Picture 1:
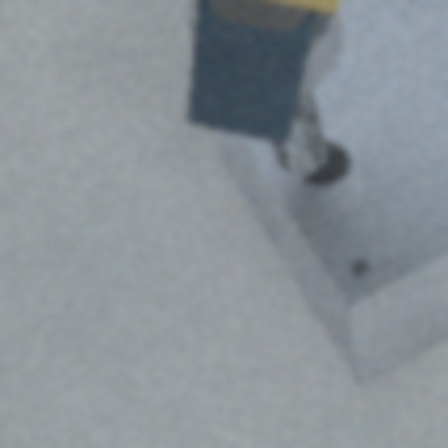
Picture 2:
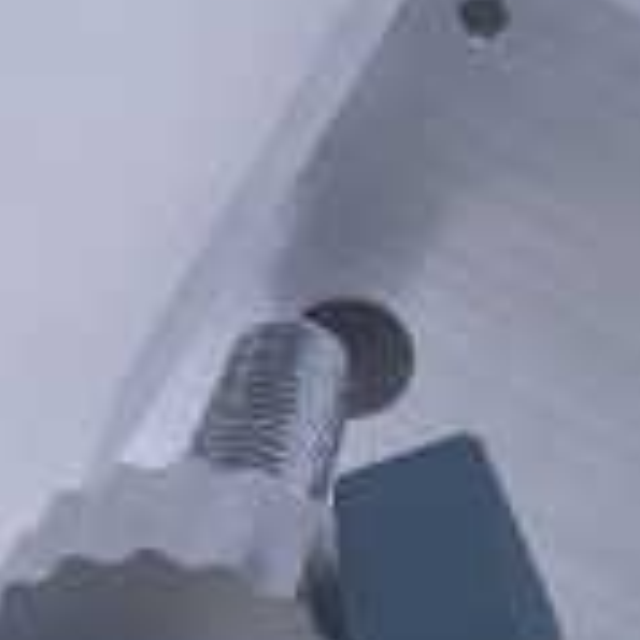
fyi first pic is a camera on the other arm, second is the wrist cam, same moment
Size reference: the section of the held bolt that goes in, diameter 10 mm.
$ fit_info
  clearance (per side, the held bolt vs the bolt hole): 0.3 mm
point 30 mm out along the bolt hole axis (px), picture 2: (321, 564)
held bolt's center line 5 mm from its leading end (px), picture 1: (297, 140)
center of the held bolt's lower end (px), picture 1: (301, 154)
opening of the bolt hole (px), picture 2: (347, 359)

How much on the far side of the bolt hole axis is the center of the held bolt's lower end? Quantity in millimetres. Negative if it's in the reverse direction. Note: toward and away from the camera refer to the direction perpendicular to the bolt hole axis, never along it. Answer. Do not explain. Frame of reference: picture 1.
-1.8

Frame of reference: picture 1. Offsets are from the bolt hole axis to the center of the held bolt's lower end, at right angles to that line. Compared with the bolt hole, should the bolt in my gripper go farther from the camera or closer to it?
It should go farther from the camera.

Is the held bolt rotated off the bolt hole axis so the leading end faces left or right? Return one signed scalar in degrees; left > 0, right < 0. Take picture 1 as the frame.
-3
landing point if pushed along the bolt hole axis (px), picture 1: (304, 174)
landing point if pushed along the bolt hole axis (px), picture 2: (297, 335)
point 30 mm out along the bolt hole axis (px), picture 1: (309, 67)
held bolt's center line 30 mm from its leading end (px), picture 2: (215, 591)
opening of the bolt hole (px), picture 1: (323, 163)
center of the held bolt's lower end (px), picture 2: (290, 374)

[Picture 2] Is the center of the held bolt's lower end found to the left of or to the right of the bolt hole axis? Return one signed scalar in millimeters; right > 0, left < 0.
-4.1
